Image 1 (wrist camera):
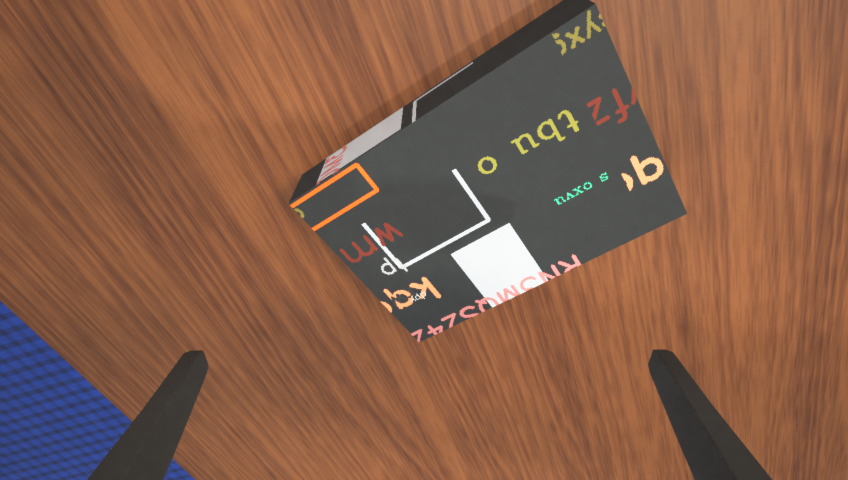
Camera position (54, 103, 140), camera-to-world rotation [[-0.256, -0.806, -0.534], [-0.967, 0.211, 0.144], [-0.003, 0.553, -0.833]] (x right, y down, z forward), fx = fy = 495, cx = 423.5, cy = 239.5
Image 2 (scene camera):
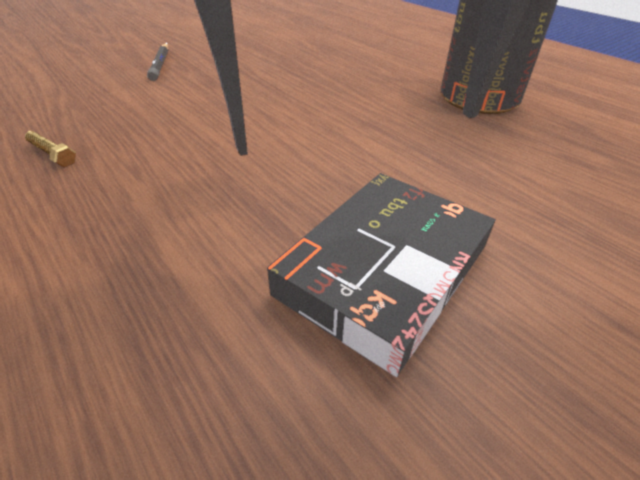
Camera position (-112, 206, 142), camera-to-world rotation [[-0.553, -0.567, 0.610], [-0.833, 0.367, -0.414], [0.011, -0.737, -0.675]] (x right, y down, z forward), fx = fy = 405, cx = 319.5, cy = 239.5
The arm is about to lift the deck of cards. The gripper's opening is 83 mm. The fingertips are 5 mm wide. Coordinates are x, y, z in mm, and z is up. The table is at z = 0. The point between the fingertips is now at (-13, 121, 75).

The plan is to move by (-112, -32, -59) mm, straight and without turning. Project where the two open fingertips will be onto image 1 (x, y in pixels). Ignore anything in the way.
(471, 422) and (679, 422)

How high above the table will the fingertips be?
15 mm

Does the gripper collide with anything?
No.
